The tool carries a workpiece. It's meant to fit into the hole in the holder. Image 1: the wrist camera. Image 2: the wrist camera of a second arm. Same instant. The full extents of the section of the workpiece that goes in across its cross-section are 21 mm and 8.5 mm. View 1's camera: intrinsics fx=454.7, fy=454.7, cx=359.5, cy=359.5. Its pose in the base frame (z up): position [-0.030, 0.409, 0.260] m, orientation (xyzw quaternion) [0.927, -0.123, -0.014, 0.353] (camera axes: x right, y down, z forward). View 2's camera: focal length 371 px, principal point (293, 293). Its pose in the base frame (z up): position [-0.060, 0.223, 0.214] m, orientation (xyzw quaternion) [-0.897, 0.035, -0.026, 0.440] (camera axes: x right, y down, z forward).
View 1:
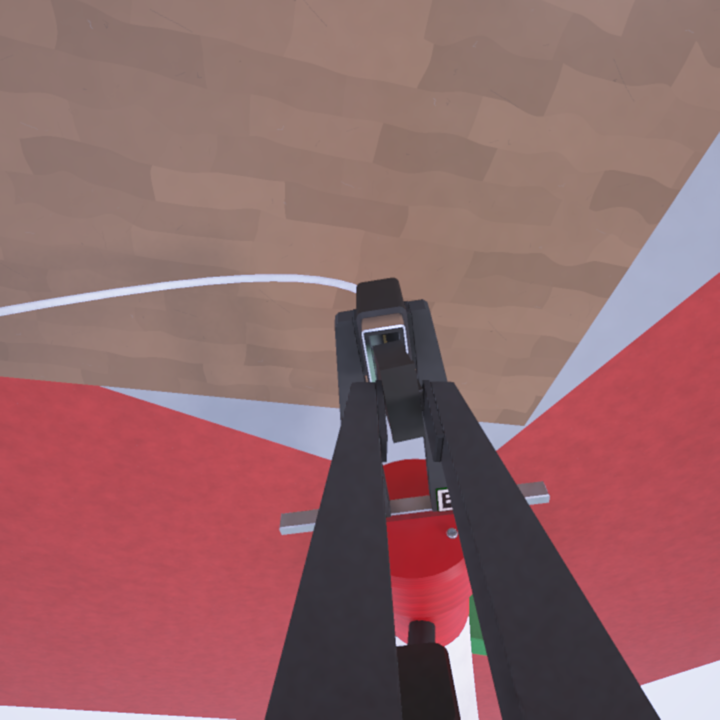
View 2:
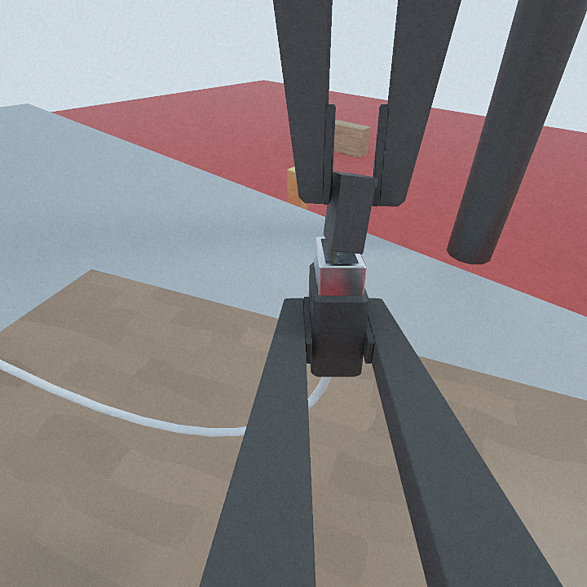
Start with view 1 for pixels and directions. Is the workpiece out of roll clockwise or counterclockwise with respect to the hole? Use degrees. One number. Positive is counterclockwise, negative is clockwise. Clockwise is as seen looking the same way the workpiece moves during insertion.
1
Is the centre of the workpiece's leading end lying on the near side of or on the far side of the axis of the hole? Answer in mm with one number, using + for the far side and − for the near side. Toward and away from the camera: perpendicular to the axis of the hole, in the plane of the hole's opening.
1.9
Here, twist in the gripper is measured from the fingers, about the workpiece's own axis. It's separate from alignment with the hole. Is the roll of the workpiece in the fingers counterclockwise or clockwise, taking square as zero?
Counterclockwise
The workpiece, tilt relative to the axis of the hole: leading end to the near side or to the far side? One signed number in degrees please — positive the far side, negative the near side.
6
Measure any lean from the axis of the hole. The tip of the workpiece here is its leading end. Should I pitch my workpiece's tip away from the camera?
No.
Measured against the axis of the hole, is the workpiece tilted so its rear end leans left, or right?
Right
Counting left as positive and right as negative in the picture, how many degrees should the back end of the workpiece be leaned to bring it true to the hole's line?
6°
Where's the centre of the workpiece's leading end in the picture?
(391, 374)
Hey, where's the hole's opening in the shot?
(388, 364)
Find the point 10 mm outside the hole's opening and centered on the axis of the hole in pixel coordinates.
(390, 383)
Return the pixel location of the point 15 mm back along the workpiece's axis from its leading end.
(400, 397)
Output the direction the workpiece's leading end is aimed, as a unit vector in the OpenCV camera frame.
[-0.10, -0.39, 0.91]
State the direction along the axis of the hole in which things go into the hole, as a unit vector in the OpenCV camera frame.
[-0.01, -0.51, 0.86]
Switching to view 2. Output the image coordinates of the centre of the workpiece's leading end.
(341, 243)
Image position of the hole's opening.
(338, 250)
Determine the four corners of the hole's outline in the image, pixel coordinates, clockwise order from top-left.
(320, 238), (348, 238), (359, 263), (325, 263)
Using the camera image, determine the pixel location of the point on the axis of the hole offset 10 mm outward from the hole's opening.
(340, 216)
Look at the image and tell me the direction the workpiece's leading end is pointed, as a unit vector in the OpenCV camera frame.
[-0.11, 0.93, 0.35]
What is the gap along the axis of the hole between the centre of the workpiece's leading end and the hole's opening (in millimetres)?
2.5 mm
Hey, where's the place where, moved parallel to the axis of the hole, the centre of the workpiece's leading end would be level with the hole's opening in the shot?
(340, 252)
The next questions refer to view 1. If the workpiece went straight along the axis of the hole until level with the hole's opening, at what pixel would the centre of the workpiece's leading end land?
(390, 369)
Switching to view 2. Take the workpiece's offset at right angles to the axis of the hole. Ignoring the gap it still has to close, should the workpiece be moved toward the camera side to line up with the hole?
No
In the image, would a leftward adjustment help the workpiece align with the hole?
Yes
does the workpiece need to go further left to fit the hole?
yes
